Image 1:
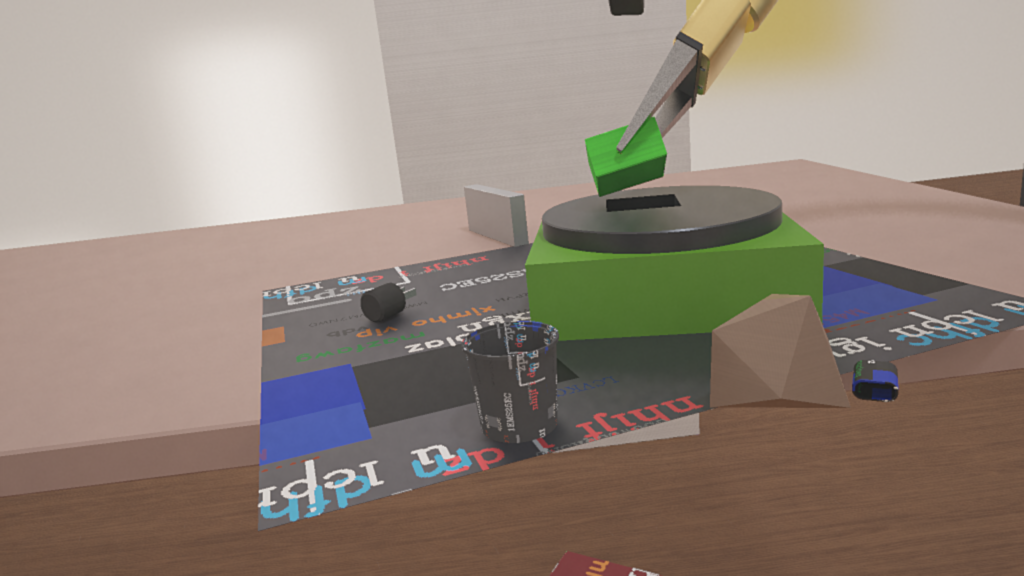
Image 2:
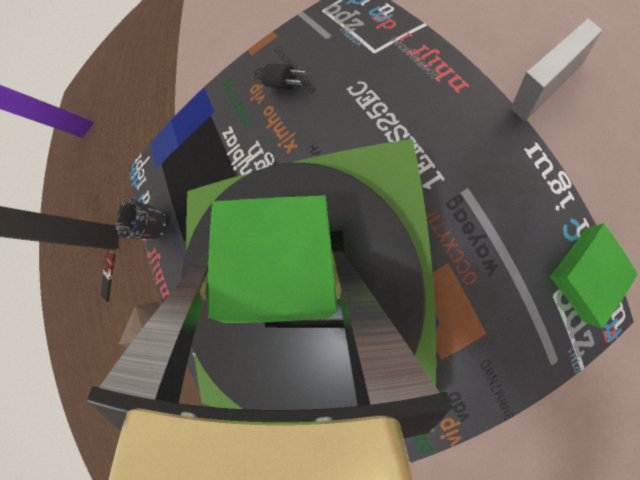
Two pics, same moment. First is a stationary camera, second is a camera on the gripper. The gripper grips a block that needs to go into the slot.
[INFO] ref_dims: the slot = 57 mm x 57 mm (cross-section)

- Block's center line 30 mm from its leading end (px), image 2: (269, 253)
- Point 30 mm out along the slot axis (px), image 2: (277, 284)
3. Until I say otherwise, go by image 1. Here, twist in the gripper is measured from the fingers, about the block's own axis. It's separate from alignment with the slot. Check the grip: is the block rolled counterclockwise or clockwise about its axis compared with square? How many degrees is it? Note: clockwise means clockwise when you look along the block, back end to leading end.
Counterclockwise, 3°
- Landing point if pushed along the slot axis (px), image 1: (633, 204)
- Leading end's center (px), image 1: (631, 177)
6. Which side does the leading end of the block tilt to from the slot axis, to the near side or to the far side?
Near side
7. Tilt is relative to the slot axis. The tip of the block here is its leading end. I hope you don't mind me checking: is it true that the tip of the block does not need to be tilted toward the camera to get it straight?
Yes
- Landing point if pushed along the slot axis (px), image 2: (291, 271)
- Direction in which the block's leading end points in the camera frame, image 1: [0.27, 0.94, -0.19]
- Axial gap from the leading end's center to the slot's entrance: 22 mm
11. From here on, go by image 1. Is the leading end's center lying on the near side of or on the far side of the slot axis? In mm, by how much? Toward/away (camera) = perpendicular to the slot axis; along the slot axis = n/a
Near side, 6 mm
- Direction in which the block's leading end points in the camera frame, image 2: [-0.07, 0.36, 0.93]
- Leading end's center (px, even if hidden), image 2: (274, 271)
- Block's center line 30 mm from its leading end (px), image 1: (620, 142)
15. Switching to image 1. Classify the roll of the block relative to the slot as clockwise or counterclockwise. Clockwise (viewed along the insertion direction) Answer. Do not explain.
Counterclockwise
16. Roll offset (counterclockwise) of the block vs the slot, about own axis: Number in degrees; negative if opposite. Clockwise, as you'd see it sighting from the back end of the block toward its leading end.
3
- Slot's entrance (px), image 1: (641, 202)
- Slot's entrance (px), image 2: (301, 282)
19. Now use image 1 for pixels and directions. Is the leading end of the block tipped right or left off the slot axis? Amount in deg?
Right, 14°
